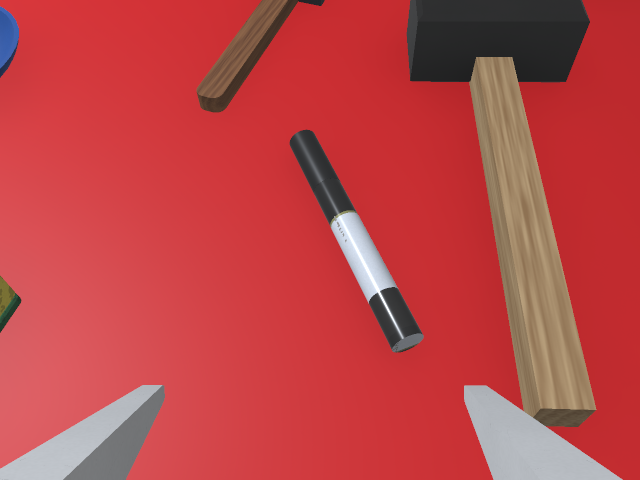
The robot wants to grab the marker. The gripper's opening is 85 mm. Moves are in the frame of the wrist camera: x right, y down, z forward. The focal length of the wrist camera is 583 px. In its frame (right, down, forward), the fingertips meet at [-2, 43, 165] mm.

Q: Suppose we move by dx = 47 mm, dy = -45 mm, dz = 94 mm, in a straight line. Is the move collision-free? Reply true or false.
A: true

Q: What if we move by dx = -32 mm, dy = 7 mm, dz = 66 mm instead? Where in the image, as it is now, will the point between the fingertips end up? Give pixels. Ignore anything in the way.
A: [233, 365]

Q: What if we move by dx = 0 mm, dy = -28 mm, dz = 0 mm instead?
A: [313, 293]

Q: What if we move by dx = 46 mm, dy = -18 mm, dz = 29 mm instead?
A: [453, 316]

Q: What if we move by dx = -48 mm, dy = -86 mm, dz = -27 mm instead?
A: [112, 58]

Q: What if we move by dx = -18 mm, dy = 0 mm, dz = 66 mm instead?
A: [269, 348]

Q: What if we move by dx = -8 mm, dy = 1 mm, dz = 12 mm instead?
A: [286, 384]

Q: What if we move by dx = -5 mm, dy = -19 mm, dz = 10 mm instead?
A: [297, 318]
